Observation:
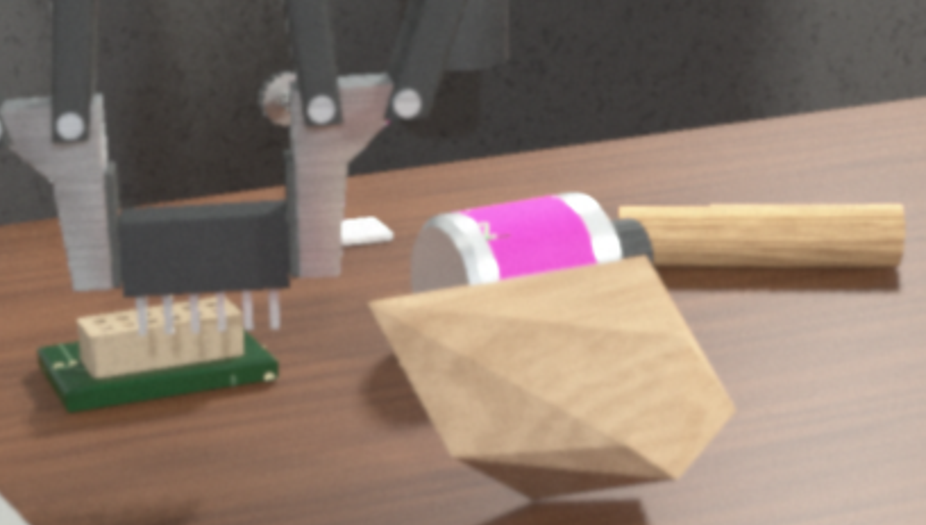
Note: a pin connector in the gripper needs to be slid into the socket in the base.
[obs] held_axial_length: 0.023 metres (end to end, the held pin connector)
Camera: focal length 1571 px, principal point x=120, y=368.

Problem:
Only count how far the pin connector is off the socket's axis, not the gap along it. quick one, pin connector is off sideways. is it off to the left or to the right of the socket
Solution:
to the right
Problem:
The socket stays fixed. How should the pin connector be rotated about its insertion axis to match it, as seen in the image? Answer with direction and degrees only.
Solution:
counterclockwise 17 degrees
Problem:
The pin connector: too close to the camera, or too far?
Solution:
Too close
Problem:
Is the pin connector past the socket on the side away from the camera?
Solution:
No
